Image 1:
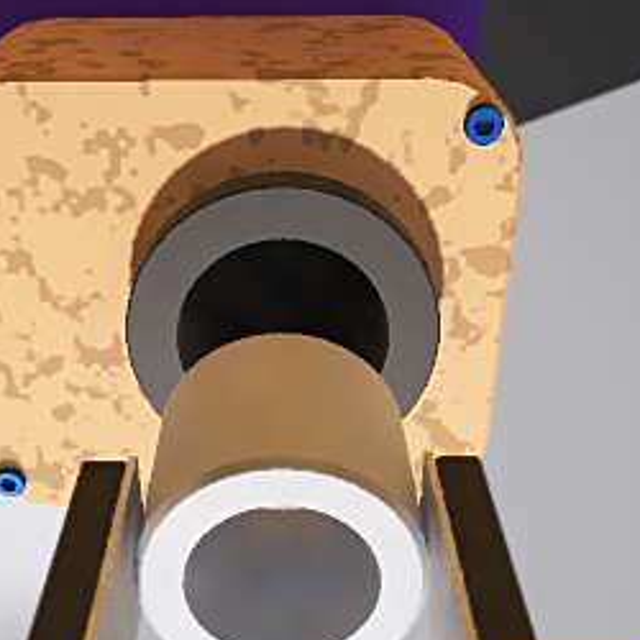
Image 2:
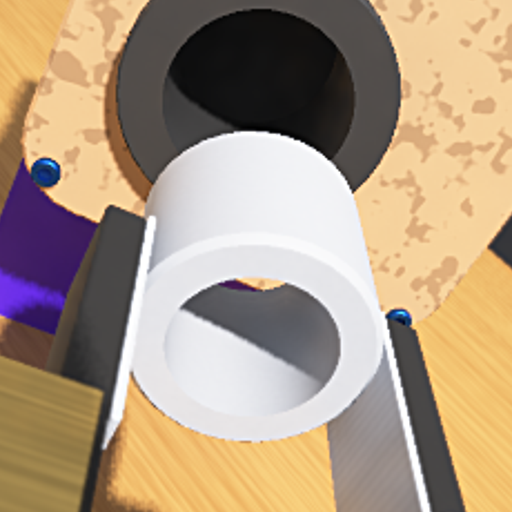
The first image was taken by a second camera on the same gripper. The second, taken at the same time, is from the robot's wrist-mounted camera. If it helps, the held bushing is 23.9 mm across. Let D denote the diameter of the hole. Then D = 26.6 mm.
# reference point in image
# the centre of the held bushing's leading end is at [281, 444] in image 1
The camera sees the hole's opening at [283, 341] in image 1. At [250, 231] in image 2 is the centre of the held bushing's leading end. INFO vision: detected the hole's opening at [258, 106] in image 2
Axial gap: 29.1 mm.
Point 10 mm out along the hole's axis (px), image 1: [283, 379]
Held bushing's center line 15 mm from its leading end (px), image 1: [281, 537]
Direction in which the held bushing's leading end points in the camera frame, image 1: [0.00, -0.57, 0.82]
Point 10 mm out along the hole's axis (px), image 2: [259, 136]
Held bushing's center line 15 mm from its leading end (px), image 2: [251, 310]
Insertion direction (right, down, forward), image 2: [0.00, -0.56, 0.83]
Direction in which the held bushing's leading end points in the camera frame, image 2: [0.00, -0.56, 0.83]
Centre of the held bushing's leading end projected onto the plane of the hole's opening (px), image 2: [248, 126]
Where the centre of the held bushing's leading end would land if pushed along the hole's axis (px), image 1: [281, 317]
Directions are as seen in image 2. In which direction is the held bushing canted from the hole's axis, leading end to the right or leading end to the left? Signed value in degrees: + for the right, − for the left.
0
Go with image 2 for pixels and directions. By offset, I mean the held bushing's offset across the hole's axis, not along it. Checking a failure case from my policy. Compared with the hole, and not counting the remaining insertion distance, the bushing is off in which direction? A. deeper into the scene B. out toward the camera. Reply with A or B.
A
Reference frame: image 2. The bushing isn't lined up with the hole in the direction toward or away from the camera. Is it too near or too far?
Too far
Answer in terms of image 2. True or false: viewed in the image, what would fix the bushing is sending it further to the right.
True
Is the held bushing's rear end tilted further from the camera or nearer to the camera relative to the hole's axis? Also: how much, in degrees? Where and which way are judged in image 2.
0 degrees
